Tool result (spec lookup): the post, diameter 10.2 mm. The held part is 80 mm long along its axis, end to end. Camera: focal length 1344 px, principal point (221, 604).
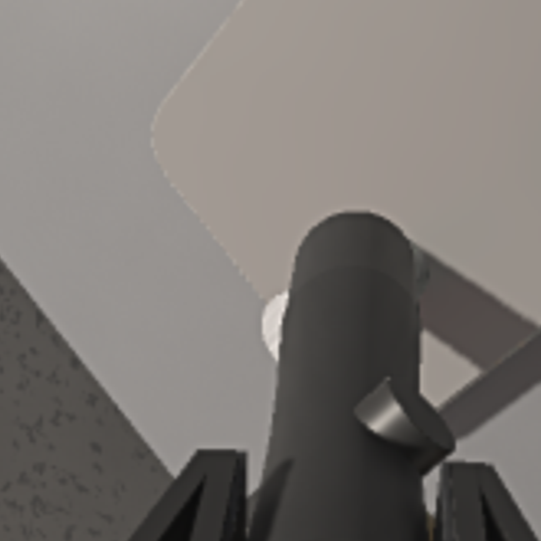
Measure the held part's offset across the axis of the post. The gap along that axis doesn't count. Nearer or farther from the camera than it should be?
nearer
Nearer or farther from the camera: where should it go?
farther
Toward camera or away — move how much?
14.1 mm away from the camera.
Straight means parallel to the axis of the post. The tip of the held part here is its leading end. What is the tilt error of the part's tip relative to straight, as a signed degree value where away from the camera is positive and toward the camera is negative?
+23°
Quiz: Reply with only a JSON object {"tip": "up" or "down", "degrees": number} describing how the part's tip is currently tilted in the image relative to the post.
{"tip": "up", "degrees": 15}
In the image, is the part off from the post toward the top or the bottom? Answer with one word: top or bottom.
top
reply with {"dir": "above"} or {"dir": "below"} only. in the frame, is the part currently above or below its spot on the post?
{"dir": "above"}
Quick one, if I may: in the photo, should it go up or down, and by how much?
Down, 2.7 mm
